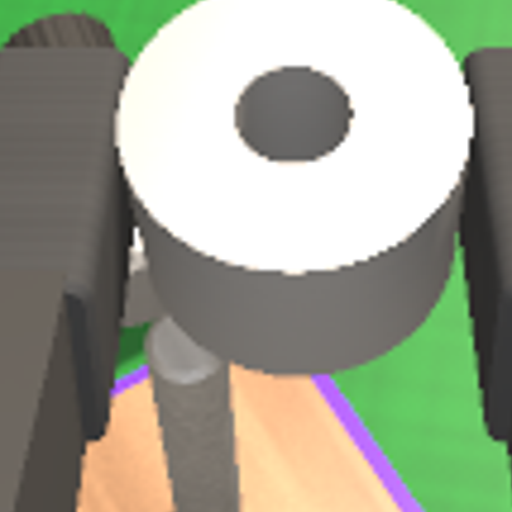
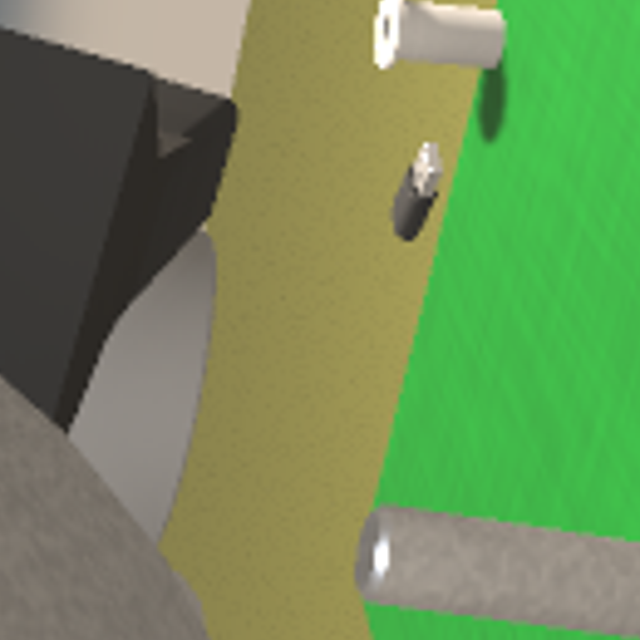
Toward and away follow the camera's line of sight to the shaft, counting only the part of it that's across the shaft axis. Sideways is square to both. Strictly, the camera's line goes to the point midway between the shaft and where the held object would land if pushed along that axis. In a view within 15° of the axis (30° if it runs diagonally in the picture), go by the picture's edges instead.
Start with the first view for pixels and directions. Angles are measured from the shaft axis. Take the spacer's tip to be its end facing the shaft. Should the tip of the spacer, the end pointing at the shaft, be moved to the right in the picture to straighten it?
No
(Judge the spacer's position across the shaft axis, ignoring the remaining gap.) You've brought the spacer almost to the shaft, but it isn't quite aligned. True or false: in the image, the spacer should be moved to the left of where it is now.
True
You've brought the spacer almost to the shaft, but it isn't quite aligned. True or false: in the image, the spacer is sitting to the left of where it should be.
False
